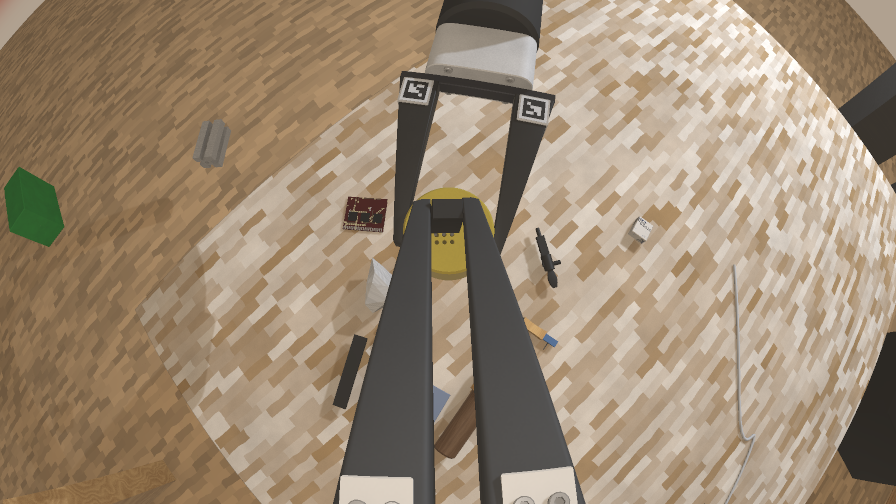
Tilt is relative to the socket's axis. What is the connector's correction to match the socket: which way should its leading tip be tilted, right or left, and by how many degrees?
Right, 5 degrees
